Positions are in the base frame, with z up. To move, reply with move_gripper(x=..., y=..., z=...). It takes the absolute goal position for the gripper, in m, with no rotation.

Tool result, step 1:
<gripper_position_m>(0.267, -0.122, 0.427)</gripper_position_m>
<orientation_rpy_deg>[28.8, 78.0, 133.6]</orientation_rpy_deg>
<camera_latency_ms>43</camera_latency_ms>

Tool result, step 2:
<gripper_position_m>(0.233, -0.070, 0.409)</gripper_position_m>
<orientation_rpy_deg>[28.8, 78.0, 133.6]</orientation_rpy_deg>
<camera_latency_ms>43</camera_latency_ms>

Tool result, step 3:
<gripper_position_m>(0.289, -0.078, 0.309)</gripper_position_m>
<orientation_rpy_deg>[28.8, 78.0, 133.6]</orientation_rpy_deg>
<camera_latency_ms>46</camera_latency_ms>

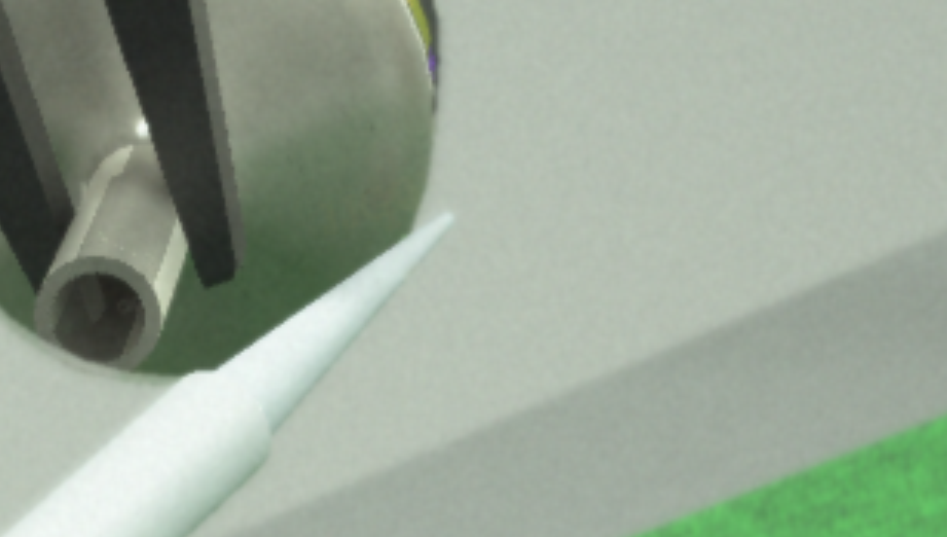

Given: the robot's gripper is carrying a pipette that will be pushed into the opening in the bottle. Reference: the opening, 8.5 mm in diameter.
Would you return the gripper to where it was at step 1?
move_gripper(x=0.267, y=-0.122, z=0.427)
